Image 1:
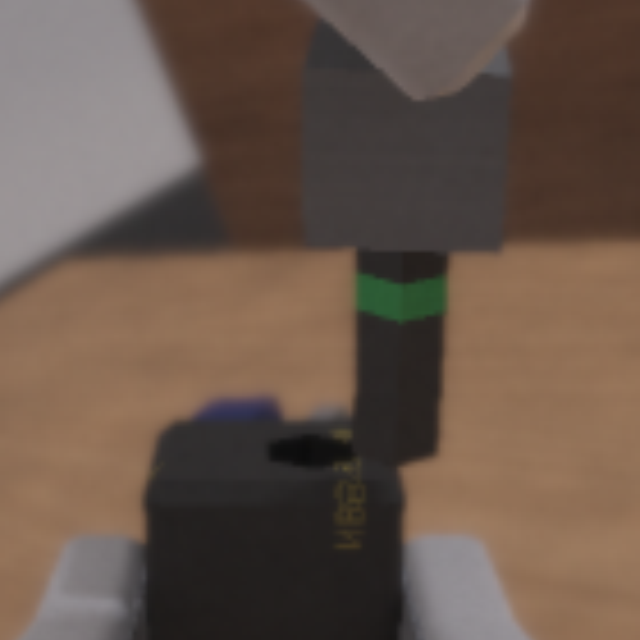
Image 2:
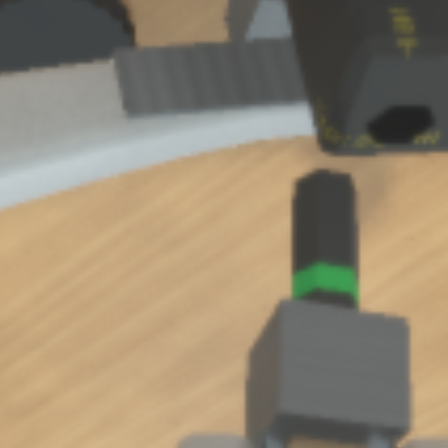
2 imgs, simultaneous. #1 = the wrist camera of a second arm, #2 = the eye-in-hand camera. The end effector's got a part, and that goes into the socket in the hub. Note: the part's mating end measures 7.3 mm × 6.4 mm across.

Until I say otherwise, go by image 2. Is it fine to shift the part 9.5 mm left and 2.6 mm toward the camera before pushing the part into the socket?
Not yet. That move goes the wrong way. Swing the part's back end 11° right and 5° away from the camera, pivoting on its tip. Turn it 6° counterclockwise, as seen from its back end. Move the part 9.5 mm right and 2.6 mm toward the camera. Then push it straight in.
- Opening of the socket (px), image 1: (312, 451)
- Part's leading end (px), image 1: (396, 443)
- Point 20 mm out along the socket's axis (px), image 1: (314, 204)
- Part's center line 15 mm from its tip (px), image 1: (402, 258)
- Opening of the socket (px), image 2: (400, 124)
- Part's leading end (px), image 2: (325, 186)
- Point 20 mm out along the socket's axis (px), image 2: (446, 287)
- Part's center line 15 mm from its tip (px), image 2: (325, 307)
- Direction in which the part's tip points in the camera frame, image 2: [-0.01, -0.86, 0.52]
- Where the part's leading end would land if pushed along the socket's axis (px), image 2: (319, 159)
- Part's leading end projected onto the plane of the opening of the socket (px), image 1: (394, 487)
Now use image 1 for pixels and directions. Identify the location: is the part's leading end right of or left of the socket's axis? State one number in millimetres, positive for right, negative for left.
+6.5
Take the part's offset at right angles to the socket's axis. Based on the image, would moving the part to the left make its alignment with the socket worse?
No
